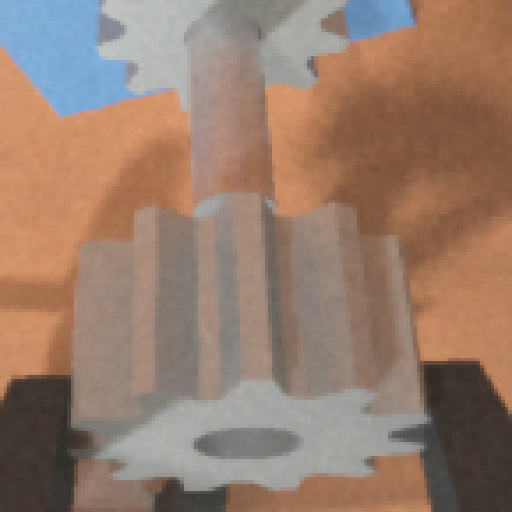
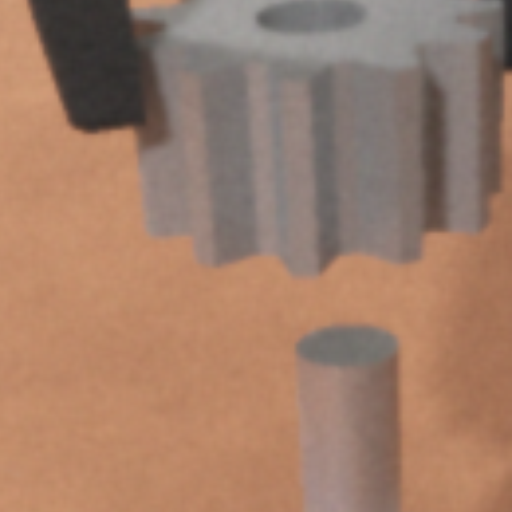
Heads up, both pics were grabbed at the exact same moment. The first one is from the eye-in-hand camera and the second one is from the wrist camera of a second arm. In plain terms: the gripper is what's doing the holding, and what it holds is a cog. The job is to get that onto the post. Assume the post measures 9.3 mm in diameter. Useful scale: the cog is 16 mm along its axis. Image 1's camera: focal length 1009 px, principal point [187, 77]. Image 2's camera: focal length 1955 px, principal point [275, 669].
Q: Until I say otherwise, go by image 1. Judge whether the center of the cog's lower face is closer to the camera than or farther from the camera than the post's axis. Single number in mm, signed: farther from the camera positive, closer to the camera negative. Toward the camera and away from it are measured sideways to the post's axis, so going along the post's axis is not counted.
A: -7.0
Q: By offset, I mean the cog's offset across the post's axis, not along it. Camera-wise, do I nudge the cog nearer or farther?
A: farther
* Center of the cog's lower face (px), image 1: [239, 274]
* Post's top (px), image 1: [235, 214]
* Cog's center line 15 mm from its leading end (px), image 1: [246, 428]
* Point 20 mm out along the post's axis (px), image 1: [247, 390]
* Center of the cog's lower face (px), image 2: [321, 200]
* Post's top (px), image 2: [347, 345]
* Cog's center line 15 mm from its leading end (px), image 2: [313, 32]
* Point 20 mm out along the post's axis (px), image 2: [339, 124]
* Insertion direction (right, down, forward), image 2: [0.05, 0.83, 0.55]
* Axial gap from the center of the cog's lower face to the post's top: 11.0 mm
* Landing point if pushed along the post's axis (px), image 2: [325, 315]
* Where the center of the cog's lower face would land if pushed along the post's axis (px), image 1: [232, 179]
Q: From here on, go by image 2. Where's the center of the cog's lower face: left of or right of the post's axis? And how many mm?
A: Left, 1.8 mm
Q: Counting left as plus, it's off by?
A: 1.8 mm
